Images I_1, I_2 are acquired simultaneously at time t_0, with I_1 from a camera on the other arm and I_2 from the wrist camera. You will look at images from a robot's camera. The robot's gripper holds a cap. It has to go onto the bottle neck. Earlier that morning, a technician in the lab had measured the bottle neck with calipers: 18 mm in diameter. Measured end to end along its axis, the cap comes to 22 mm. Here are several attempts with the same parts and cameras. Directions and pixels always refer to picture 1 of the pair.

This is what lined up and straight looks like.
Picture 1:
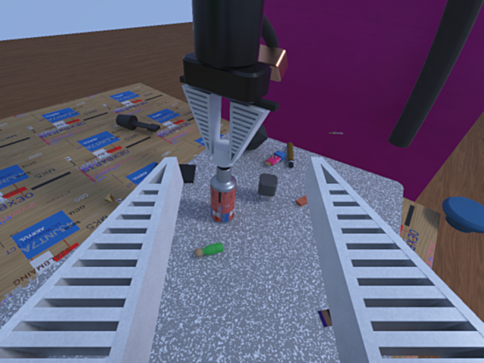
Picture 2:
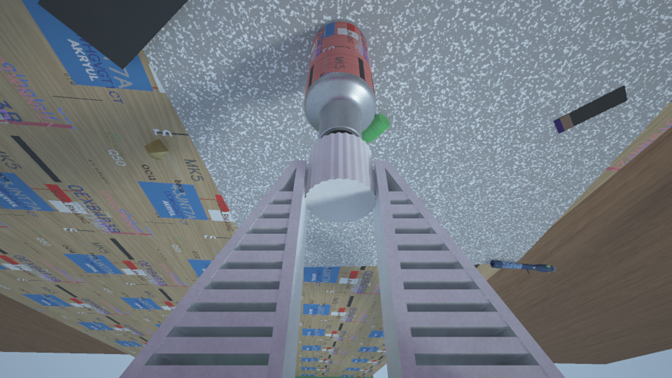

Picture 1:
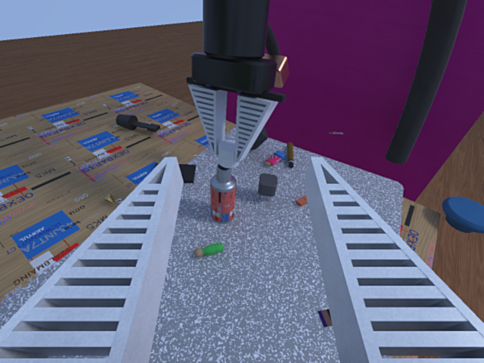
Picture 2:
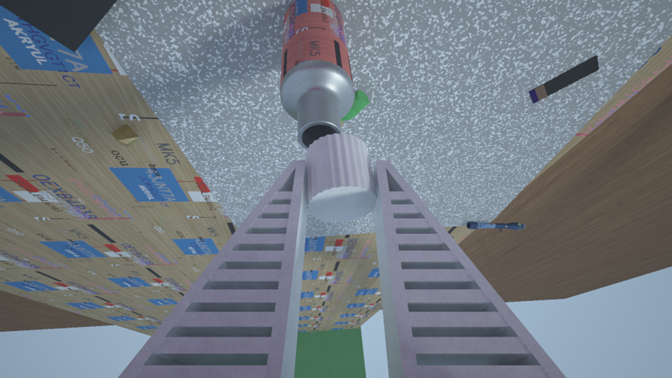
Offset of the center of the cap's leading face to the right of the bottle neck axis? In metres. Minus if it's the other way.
0.0052
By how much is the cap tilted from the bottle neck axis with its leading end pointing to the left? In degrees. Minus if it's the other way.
1
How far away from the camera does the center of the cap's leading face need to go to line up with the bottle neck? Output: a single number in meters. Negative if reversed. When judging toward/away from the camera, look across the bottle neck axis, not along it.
0.0033
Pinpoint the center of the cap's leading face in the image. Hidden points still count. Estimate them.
[228, 161]
